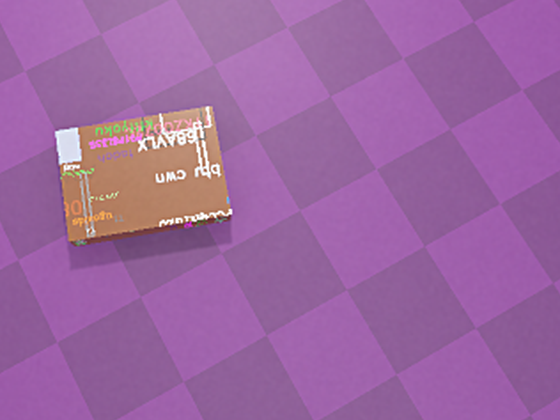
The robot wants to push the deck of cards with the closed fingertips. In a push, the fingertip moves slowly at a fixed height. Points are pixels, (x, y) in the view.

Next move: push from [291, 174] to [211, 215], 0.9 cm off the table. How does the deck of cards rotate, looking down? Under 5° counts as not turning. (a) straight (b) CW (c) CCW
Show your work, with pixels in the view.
In the view, it goes mostly left.
The center of mass is at [143, 176].
The push's line passes below the center of mass.
Pushing left, below the center of mass, turns it clockwise.
Answer: b
